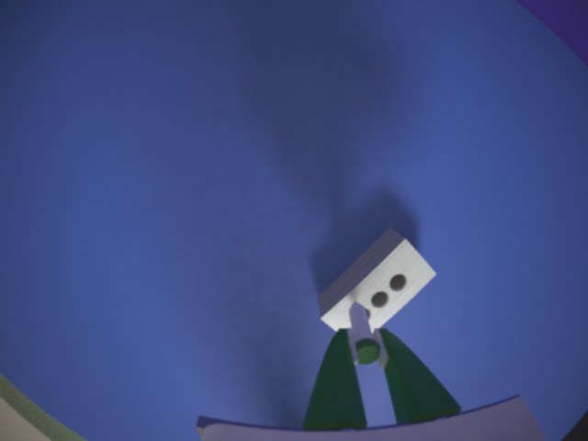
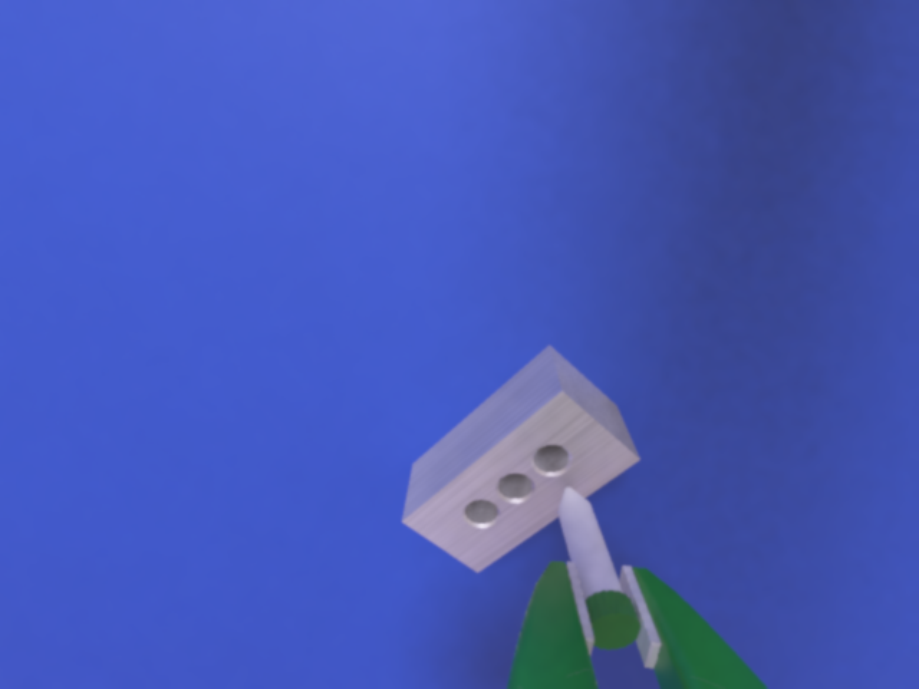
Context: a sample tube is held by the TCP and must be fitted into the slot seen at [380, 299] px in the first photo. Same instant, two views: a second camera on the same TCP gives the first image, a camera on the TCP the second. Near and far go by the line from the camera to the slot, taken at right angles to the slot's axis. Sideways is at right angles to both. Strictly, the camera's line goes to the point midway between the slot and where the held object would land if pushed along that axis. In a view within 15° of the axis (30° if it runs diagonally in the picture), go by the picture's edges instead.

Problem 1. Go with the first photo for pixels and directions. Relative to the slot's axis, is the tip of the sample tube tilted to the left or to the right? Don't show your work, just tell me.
right
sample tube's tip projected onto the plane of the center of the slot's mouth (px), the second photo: (567, 487)
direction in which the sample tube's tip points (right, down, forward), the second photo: [-0.02, -0.41, 0.91]
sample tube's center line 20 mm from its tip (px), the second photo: (583, 538)
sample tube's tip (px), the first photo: (355, 302)
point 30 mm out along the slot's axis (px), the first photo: (394, 325)
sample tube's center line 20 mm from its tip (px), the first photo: (359, 321)
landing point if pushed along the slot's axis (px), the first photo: (354, 301)
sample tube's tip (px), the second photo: (568, 490)
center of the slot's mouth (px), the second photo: (515, 488)
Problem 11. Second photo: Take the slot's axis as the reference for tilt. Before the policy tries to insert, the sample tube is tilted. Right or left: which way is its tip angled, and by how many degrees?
Left, 4 degrees
